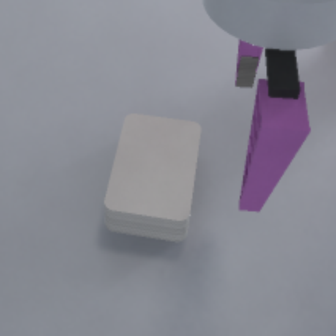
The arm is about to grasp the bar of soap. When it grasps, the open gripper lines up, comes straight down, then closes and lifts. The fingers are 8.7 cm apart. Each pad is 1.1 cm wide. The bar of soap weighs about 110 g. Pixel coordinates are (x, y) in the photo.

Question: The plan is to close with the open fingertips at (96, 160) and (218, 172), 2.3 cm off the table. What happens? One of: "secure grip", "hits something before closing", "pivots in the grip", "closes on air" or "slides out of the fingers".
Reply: secure grip
